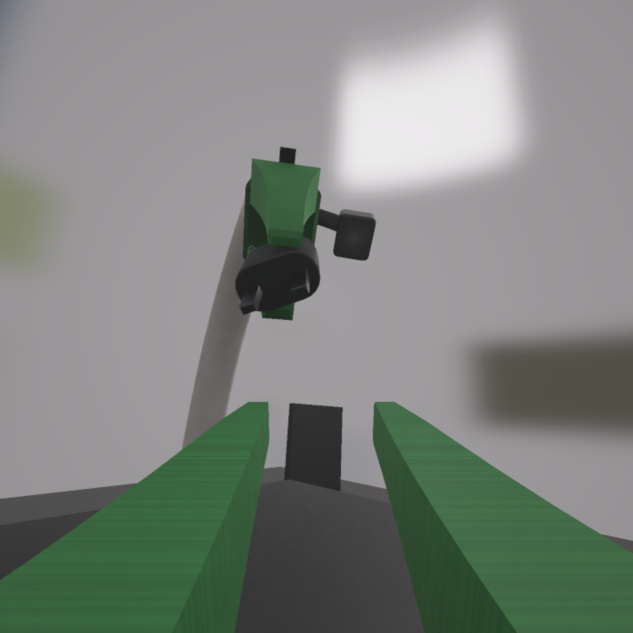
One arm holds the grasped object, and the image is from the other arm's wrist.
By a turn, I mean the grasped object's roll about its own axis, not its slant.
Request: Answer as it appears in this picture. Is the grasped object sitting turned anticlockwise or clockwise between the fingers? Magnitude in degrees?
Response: Anticlockwise, 27°
